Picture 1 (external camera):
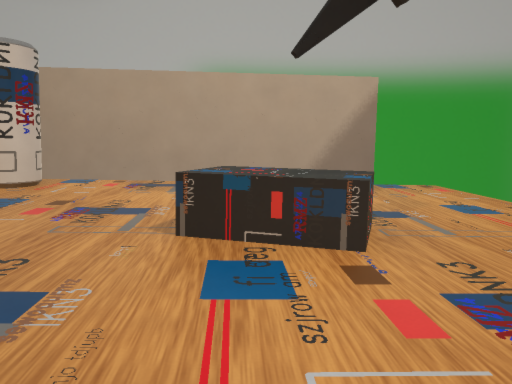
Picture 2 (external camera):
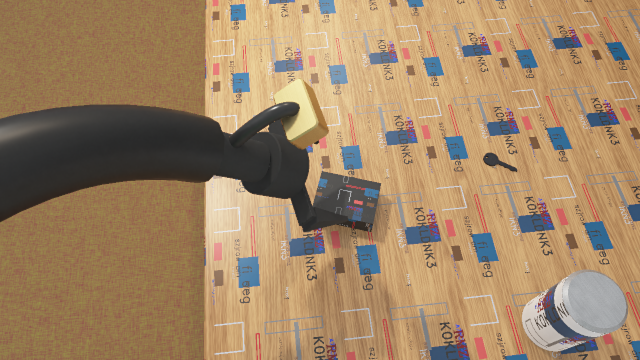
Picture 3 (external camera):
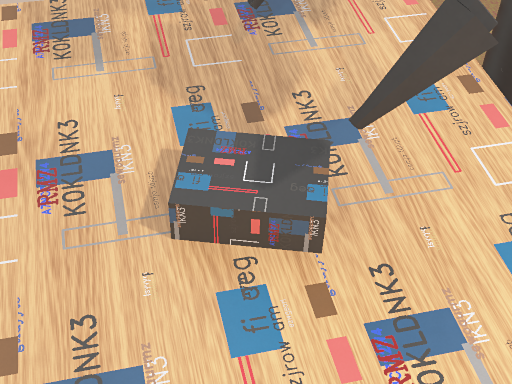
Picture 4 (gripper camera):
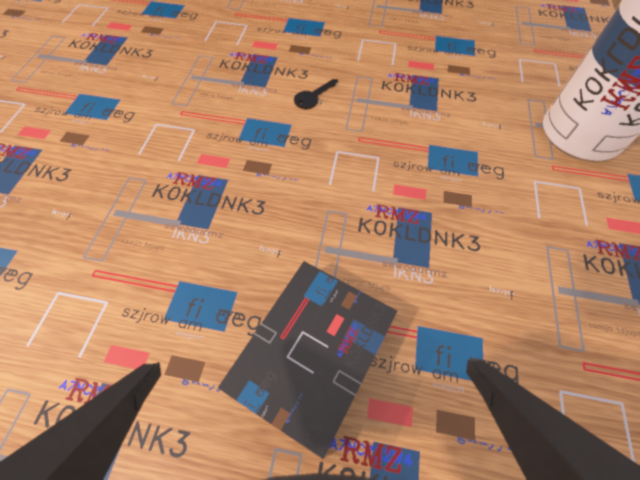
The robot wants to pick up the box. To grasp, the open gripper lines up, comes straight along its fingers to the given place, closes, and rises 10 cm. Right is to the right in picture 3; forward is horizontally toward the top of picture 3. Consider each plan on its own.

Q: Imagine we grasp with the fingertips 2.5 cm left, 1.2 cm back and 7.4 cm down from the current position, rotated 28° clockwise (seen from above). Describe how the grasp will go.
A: It's held firmly, and lifts cleanly.

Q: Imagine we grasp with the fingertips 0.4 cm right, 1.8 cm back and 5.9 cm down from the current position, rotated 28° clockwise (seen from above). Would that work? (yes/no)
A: no

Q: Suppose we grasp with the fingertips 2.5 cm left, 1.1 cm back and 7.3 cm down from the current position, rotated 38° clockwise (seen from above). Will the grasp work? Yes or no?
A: Yes

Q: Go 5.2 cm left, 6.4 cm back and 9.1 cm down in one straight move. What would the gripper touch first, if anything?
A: The box

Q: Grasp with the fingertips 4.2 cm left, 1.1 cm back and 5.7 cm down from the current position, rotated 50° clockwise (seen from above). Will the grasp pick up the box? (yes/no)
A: no

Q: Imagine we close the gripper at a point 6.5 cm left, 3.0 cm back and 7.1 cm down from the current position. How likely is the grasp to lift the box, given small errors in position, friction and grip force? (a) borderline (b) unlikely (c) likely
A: b
